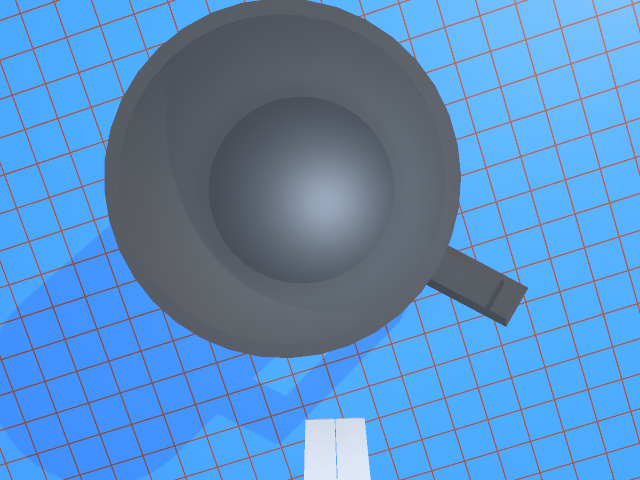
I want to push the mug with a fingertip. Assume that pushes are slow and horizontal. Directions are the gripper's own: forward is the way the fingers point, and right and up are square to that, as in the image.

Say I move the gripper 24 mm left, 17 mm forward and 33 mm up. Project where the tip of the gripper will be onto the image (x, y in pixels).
(237, 297)

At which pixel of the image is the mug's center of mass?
(311, 197)

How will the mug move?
It slides, and turns clockwise by about 20° (seen from above).
